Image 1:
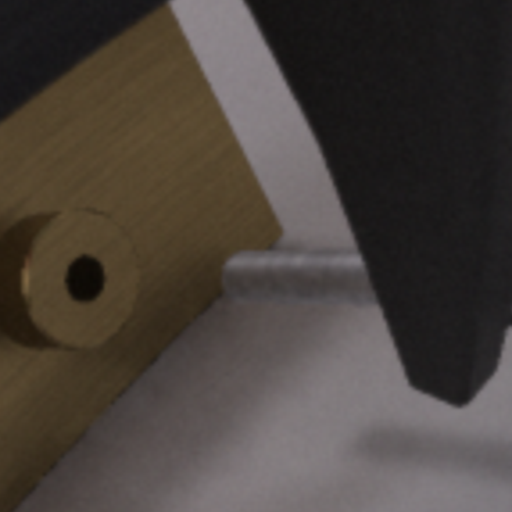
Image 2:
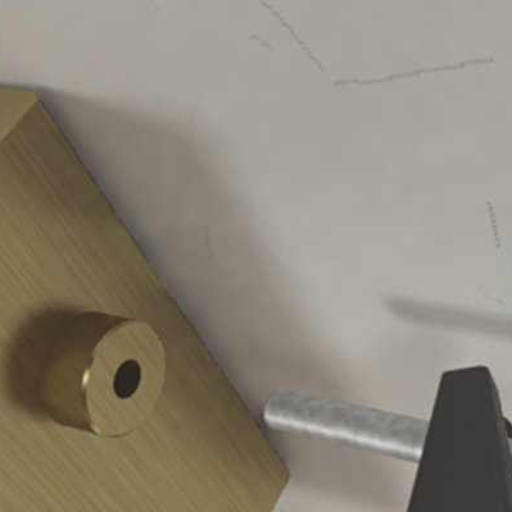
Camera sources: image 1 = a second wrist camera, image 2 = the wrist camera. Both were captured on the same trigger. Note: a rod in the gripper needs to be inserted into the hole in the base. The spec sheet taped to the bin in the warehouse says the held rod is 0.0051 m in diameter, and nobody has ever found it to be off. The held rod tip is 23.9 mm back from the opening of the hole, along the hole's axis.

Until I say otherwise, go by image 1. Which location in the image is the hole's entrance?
(85, 279)
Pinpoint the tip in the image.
(236, 277)
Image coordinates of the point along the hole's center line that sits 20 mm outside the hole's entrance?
(205, 274)
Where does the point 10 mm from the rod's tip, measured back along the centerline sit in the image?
(312, 276)
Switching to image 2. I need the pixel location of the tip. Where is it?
(272, 406)
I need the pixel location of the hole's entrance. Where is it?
(127, 379)
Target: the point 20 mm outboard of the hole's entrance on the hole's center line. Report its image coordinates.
(246, 407)
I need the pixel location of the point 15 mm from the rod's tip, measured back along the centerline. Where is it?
(373, 430)
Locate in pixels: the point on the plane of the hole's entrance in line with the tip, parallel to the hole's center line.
(129, 373)
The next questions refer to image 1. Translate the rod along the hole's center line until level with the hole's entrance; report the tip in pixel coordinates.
(90, 282)
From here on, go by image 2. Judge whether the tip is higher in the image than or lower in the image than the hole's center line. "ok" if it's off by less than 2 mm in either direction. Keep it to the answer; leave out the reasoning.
ok
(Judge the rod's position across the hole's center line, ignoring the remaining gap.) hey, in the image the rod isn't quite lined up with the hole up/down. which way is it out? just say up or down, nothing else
up
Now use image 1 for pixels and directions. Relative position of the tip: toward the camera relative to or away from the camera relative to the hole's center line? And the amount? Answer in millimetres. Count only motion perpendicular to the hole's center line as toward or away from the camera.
Away, 1 mm
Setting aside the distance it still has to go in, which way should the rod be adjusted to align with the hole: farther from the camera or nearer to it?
Nearer
